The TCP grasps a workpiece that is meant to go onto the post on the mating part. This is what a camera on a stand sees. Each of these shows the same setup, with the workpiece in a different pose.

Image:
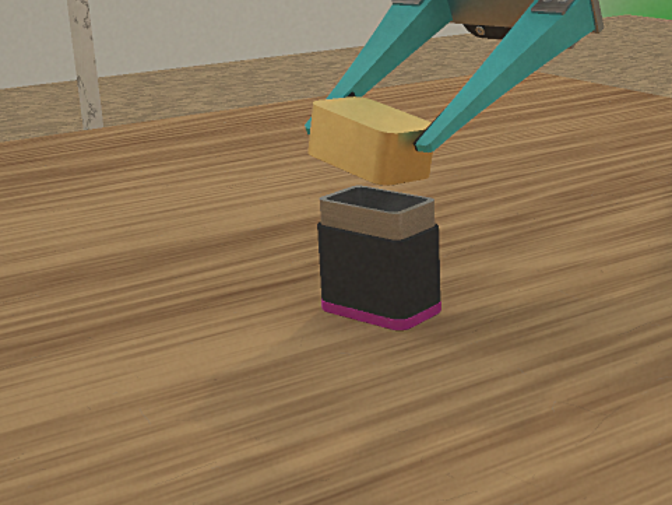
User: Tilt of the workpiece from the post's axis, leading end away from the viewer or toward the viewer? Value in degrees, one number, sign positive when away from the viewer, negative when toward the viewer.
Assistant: 3

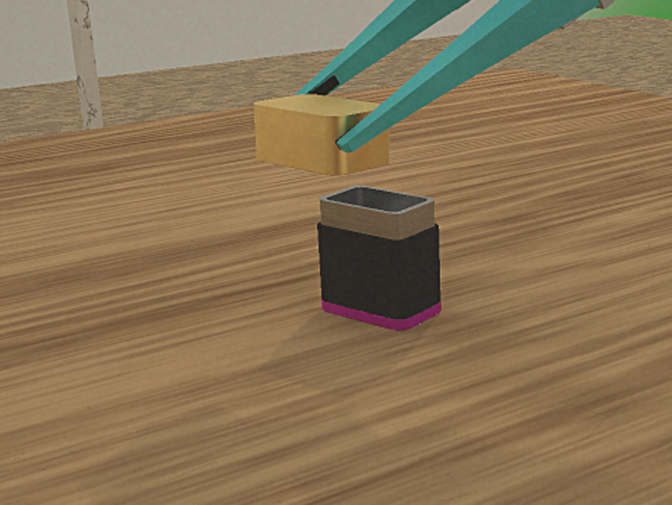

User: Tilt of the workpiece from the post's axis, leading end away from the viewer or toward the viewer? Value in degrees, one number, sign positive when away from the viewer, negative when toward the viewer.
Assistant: -2
